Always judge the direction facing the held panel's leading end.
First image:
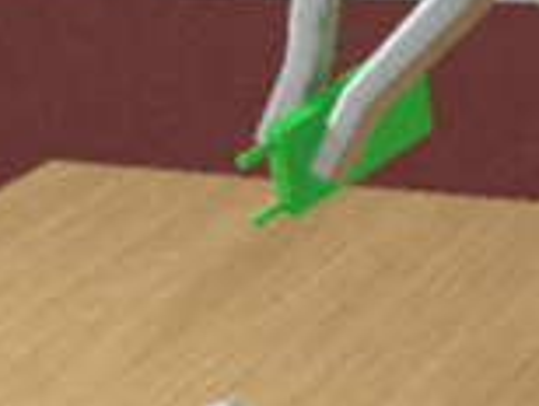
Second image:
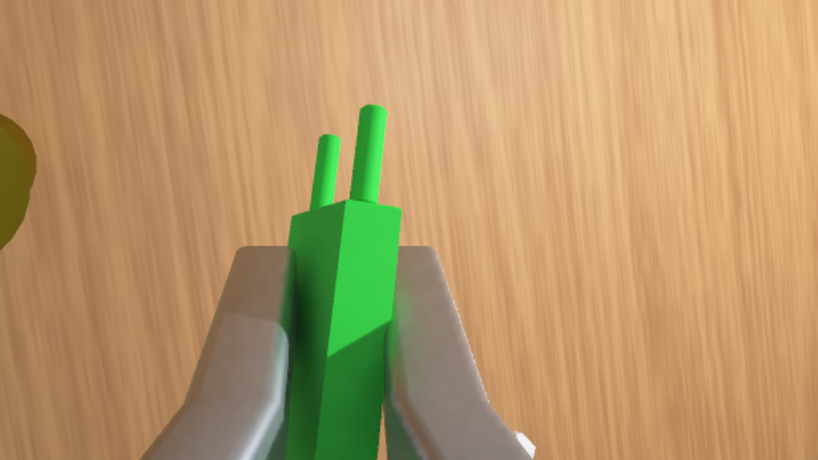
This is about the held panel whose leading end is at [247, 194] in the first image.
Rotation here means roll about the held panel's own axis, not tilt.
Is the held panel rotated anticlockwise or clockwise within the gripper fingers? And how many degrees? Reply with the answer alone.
16° anticlockwise

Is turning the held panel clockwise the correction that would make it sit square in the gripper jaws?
Yes
